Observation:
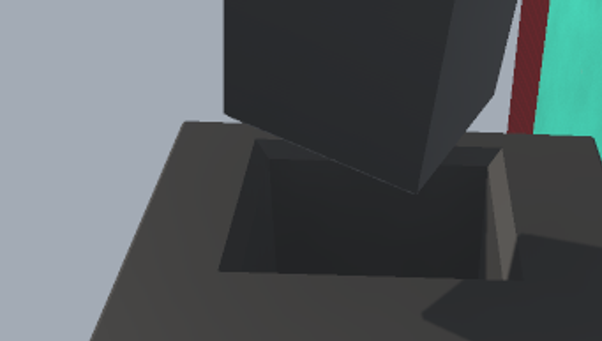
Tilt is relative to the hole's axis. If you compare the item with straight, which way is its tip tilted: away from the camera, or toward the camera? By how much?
Away from the camera, 10 degrees
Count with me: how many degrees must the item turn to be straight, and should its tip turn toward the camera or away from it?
10 degrees, toward the camera.
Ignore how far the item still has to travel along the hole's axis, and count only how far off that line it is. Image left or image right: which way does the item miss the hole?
Image left
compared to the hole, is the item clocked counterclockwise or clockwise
clockwise
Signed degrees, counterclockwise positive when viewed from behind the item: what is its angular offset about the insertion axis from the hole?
-23
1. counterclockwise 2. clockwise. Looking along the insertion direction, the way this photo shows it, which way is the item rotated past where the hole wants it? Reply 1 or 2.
2
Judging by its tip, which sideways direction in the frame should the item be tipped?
Right
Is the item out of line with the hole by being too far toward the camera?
Yes
